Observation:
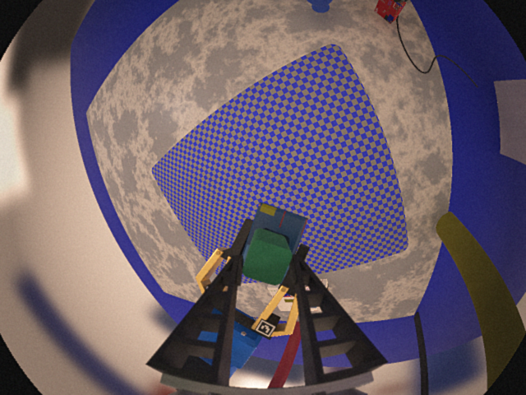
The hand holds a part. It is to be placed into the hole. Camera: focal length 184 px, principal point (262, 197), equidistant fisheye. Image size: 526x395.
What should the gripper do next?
Swing the part's rear end 17° left and 6° up in the image, pivoting on its leading end. Shift the part 1.3 mm right and 1.5 mm down in the image. Then guide it straight in.
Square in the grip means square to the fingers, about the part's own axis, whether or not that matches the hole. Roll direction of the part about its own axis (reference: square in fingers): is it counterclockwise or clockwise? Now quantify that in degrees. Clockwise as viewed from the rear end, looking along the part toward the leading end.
Clockwise, 20°
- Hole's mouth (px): (271, 246)
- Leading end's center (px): (266, 247)
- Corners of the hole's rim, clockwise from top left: (262, 226), (291, 237), (280, 265), (253, 254)
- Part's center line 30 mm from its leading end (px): (266, 260)
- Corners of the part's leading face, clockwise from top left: (256, 226), (287, 237), (276, 265), (245, 256)
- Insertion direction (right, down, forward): [0.30, 0.07, 0.95]
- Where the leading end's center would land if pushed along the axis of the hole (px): (270, 244)
